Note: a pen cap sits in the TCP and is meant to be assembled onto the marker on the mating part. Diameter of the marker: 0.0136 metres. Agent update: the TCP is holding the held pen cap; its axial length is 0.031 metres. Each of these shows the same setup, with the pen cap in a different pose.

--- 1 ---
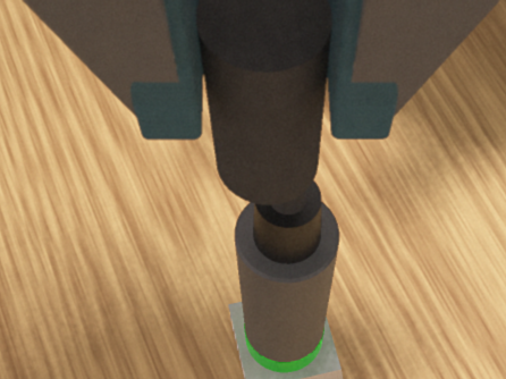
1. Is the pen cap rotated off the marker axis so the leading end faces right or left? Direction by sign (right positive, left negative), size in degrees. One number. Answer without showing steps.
0
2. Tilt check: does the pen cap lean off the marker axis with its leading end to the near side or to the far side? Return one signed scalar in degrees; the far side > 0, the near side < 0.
0
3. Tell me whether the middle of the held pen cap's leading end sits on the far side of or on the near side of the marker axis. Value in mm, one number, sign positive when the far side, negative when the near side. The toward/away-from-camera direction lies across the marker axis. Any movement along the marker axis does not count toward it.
1
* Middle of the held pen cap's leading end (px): (267, 161)
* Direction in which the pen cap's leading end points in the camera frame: [-0.05, 0.34, 0.94]

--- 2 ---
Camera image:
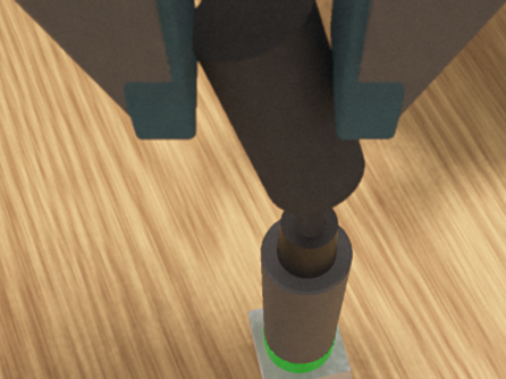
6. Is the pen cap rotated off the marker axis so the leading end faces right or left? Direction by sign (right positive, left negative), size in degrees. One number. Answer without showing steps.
19
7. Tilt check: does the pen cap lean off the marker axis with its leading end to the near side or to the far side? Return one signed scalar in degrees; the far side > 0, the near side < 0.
-7
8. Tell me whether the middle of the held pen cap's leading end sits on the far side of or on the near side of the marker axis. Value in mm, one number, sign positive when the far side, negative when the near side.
-8
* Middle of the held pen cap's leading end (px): (314, 173)
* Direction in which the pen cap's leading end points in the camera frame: [0.27, 0.45, 0.85]

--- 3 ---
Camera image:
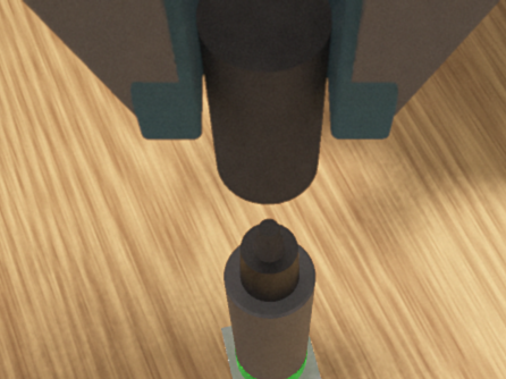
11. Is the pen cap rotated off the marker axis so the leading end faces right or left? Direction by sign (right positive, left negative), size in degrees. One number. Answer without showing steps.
0
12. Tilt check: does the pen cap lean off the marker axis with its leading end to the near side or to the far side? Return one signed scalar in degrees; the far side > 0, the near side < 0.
0
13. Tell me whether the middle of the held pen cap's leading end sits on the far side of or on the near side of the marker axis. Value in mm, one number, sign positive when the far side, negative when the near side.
0
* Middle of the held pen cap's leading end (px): (267, 161)
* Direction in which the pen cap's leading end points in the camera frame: [-0.05, 0.34, 0.94]

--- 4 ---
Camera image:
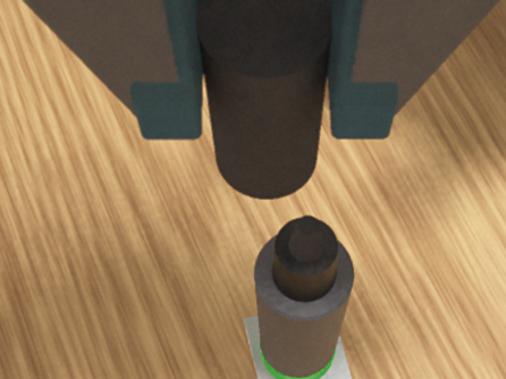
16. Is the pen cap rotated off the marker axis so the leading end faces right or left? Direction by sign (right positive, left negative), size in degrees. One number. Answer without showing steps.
-1
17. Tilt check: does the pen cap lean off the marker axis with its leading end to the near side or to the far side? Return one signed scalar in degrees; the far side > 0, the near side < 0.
0
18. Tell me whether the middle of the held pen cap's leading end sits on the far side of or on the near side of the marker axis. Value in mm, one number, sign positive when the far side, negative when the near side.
8
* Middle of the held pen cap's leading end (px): (266, 154)
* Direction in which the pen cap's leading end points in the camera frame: [-0.06, 0.29, 0.96]

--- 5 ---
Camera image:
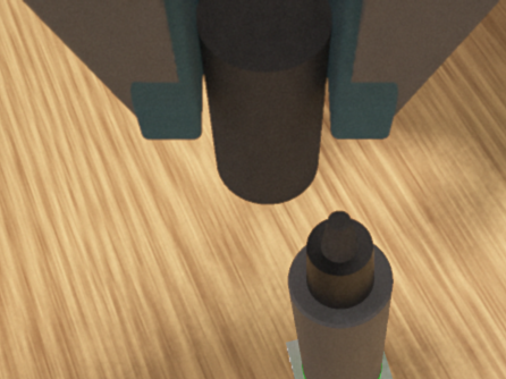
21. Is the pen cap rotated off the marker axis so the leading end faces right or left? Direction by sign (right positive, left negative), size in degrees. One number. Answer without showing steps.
-5
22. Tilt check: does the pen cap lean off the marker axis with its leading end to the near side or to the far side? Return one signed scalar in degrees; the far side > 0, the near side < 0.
2
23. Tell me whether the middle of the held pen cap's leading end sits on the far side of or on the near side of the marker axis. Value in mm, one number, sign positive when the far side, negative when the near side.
10
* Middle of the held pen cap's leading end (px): (267, 161)
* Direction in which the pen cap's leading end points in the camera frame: [-0.05, 0.34, 0.94]

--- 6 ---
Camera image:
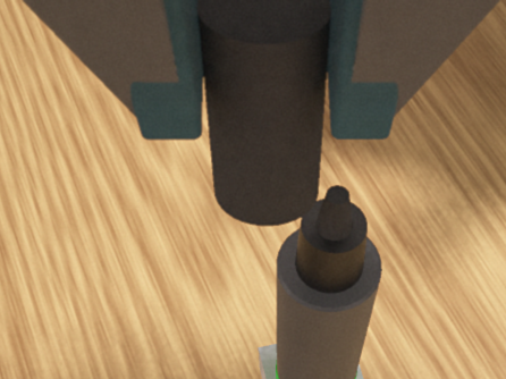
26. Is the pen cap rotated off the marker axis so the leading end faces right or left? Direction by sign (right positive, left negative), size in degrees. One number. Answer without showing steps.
0
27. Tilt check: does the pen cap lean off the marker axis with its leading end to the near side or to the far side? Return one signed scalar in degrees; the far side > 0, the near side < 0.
-10
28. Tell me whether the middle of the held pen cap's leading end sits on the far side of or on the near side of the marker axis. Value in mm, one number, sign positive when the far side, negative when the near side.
-2
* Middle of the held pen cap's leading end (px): (266, 190)
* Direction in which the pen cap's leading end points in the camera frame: [-0.05, 0.58, 0.82]

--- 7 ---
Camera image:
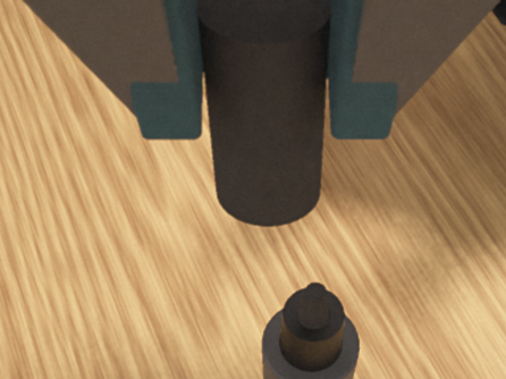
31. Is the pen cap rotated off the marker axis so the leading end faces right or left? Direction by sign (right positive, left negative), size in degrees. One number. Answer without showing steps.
1
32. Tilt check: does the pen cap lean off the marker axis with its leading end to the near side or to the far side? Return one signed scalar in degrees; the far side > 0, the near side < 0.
-10
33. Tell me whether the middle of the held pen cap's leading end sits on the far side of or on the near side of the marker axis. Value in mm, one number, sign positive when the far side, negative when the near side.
8
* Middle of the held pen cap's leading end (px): (268, 190)
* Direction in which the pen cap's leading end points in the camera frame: [-0.04, 0.58, 0.81]

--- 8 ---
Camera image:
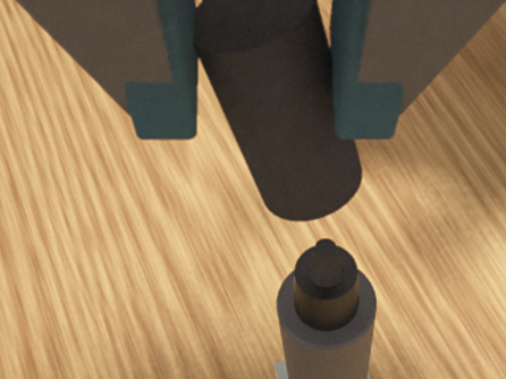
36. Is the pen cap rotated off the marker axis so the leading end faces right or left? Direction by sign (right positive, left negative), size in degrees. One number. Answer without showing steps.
13
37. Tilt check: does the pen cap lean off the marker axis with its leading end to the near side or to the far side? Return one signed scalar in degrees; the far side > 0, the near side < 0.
-10
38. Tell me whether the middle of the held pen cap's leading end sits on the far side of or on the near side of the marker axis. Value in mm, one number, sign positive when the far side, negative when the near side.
4
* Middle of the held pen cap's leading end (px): (311, 183)
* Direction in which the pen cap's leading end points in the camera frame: [0.25, 0.53, 0.81]
